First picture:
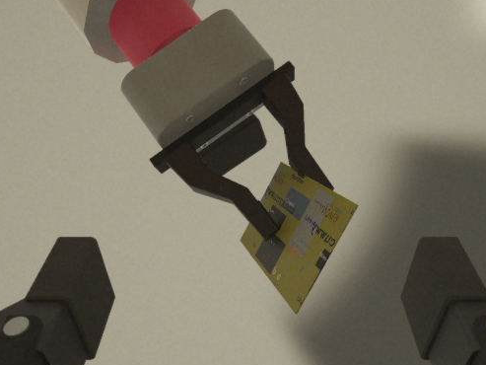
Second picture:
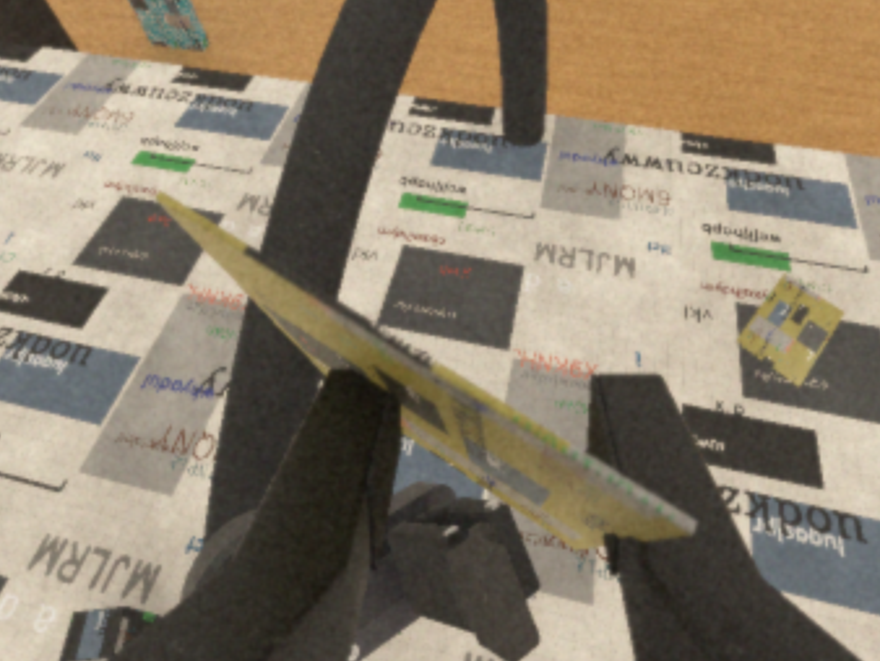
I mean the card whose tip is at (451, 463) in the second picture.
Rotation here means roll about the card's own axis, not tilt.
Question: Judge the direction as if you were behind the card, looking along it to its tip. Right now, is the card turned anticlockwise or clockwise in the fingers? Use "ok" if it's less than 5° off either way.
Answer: clockwise
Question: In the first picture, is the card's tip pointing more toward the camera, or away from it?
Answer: toward
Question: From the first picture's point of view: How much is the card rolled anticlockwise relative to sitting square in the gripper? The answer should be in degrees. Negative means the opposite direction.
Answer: +29
